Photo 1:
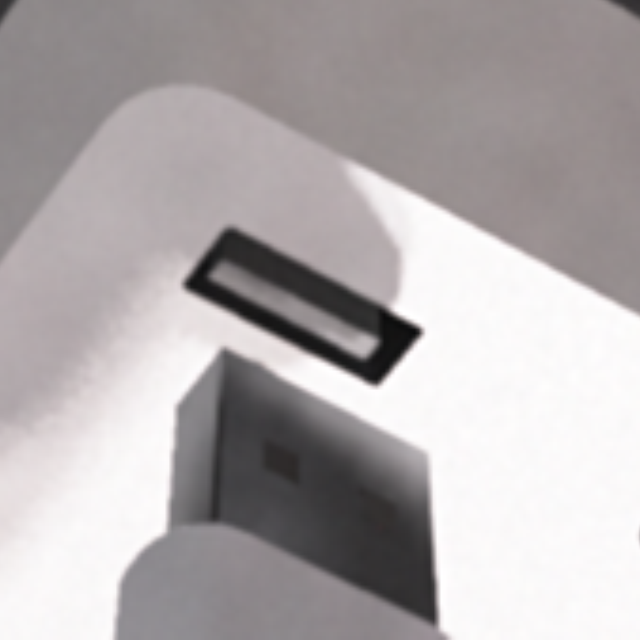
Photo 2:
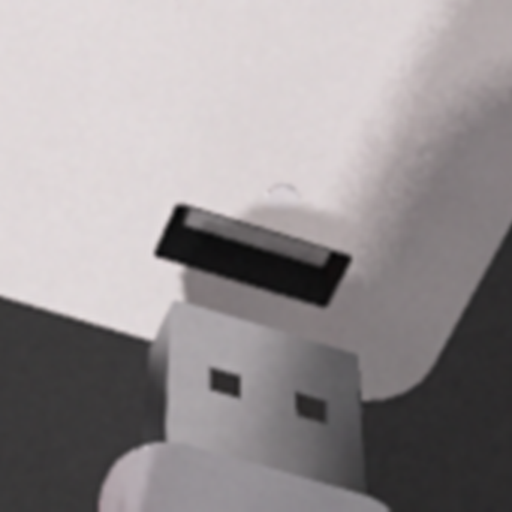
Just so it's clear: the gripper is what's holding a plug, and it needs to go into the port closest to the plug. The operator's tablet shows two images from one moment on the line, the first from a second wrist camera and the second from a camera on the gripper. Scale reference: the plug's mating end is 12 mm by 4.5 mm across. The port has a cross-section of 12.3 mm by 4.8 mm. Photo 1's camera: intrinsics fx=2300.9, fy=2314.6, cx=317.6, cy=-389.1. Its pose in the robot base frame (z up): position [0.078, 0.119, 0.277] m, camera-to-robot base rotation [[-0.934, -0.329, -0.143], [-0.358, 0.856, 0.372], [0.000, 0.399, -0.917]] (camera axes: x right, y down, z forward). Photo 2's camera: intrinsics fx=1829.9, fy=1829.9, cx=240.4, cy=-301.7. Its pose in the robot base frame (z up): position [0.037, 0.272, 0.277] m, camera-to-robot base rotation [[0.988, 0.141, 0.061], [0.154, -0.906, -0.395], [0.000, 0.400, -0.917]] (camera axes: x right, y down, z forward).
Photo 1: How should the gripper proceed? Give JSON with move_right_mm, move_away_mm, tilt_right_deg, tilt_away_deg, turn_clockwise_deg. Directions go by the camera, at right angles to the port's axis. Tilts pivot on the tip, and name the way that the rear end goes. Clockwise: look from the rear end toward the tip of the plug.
{"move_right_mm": 0.0, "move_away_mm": 0.0, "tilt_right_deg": 0, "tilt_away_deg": 0, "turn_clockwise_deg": 0}
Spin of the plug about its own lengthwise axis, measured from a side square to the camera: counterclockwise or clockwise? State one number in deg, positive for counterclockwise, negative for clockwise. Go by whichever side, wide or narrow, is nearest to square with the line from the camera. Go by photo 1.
-33
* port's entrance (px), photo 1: (304, 308)
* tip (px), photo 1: (303, 427)
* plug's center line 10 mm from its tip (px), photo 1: (302, 592)
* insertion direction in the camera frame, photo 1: [0.00, -0.40, 0.92]
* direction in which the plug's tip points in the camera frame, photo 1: [0.00, -0.40, 0.92]
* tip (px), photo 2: (253, 351)
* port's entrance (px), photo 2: (252, 256)
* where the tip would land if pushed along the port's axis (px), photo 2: (252, 256)
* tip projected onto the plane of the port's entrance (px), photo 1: (304, 308)
